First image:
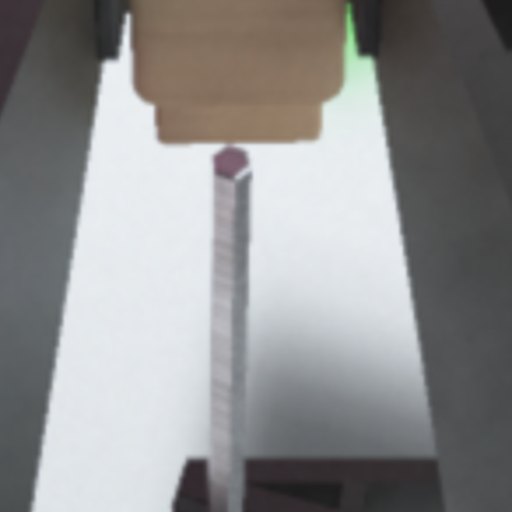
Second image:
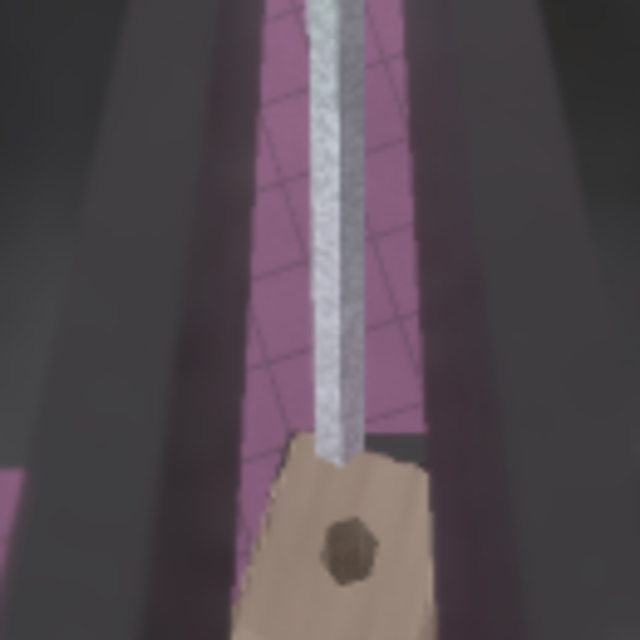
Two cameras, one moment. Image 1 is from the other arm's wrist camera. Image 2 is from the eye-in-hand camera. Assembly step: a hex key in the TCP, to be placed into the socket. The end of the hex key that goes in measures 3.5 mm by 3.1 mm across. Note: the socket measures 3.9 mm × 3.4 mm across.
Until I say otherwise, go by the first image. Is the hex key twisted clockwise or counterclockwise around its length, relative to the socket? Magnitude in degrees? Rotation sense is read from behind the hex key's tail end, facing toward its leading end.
counterclockwise, 22°
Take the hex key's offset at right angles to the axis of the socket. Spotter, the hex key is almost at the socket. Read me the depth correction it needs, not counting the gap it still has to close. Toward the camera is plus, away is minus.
+0.9 mm
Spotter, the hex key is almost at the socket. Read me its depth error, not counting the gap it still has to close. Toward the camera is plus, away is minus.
-0.9 mm
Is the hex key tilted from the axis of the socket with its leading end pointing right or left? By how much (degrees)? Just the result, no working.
right, 1°
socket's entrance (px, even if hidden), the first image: x=238, y=84
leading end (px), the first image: x=231, y=160
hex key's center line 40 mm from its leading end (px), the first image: x=226, y=476
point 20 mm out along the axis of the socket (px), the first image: x=239, y=271
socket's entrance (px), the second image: x=349, y=550
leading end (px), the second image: x=339, y=438
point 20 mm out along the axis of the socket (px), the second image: x=349, y=315
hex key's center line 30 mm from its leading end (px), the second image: x=336, y=46
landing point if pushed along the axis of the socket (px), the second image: x=339, y=535
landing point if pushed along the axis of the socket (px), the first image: x=231, y=75
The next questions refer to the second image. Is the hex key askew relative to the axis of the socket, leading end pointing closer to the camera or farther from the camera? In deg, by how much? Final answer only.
closer, 1°
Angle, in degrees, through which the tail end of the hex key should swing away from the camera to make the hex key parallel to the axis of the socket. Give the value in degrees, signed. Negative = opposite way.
-1
